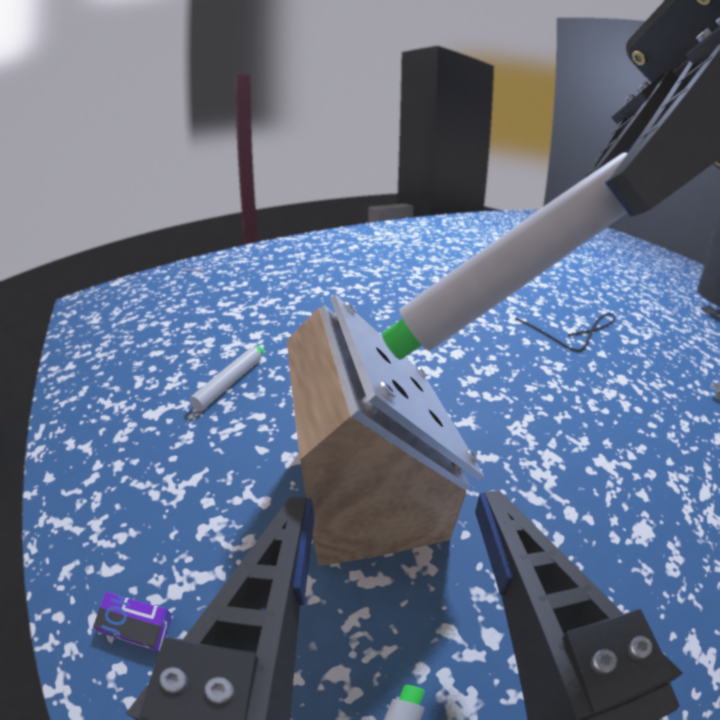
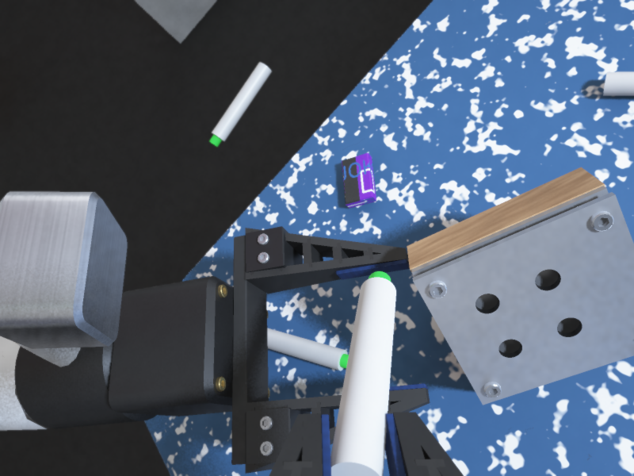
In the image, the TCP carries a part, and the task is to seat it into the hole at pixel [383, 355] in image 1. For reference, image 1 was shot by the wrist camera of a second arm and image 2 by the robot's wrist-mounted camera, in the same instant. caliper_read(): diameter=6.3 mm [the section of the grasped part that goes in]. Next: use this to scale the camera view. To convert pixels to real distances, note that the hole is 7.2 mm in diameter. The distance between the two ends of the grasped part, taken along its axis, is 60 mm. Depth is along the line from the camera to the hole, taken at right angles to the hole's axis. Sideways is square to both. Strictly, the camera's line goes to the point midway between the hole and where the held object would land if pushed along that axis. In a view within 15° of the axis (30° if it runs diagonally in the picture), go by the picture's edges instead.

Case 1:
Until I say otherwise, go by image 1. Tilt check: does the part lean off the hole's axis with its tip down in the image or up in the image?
up
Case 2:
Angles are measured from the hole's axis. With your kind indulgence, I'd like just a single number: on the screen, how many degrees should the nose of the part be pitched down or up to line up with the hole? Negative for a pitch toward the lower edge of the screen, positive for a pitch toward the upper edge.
-7.0°
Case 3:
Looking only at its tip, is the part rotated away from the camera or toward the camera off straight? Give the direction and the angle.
Away from the camera, 3.3°
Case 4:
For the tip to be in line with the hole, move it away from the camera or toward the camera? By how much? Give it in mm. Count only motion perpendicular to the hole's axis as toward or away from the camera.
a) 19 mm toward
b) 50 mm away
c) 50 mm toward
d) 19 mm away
b
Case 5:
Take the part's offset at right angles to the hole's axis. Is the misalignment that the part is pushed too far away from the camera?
No
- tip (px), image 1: (391, 346)
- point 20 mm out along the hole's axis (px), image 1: (429, 313)
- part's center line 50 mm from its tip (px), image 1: (600, 199)
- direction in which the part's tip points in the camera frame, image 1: [-0.78, 0.55, 0.29]
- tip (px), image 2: (379, 280)
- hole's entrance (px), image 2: (547, 280)
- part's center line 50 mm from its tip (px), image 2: (360, 430)
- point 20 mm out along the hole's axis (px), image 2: (572, 317)
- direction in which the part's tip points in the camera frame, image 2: [0.18, -0.51, 0.84]
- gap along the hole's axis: 12 mm
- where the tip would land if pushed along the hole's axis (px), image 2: (379, 261)
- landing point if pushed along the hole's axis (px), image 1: (347, 386)
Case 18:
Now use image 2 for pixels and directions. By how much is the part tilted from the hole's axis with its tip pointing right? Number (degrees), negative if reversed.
6.0
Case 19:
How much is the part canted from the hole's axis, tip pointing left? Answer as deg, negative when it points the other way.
-6.0
